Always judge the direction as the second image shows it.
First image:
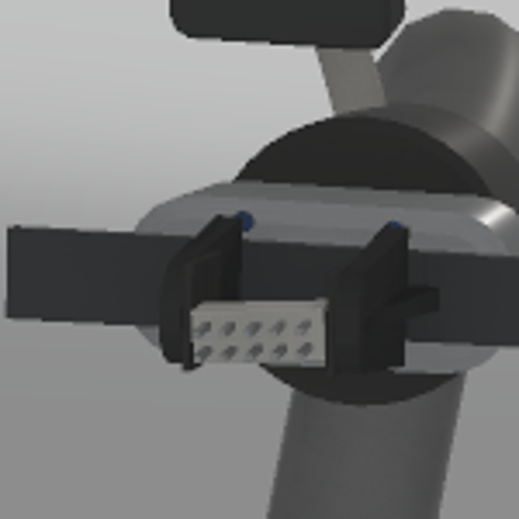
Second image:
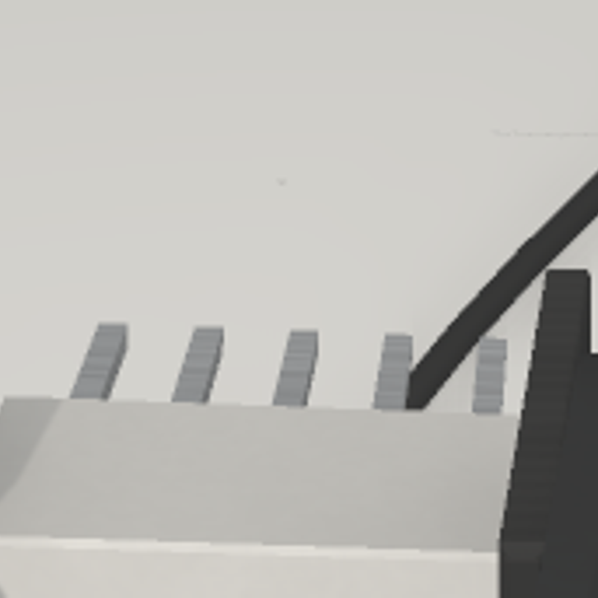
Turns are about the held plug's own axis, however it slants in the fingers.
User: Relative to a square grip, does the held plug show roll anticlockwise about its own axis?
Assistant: no
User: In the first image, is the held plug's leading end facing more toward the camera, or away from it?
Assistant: toward
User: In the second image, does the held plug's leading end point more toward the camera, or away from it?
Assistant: away
